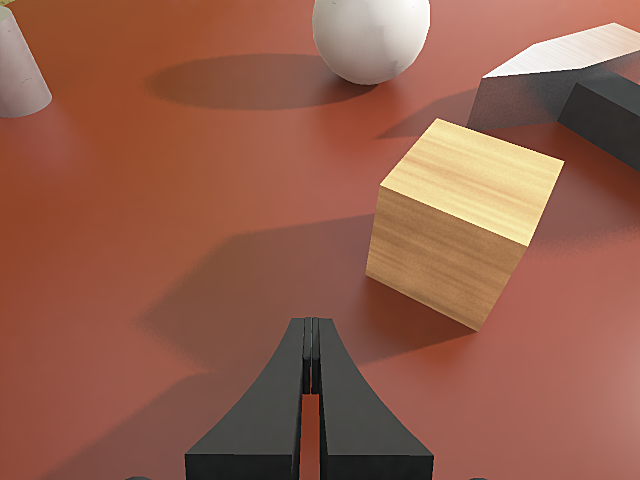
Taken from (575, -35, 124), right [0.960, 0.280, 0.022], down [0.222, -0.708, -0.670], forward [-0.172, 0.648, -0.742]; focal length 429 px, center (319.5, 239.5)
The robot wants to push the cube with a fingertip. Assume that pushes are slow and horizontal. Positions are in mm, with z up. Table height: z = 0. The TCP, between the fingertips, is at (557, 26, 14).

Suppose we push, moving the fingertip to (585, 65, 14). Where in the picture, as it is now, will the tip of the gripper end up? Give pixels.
(425, 256)

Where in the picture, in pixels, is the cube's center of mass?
(457, 222)

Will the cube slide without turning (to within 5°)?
Yes

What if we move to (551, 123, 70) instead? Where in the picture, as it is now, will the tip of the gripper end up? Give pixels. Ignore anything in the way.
(378, 4)
